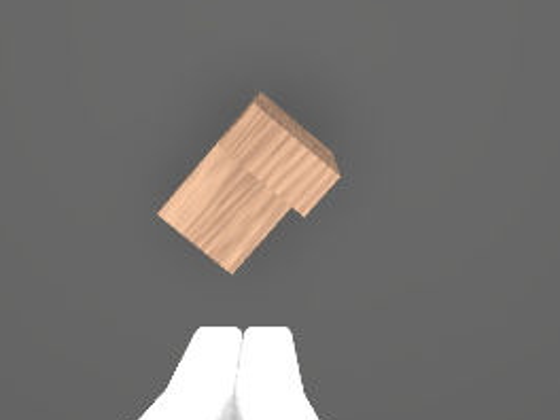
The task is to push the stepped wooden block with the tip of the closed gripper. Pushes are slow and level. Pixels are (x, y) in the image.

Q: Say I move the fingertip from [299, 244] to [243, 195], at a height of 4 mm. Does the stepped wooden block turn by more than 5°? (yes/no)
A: yes
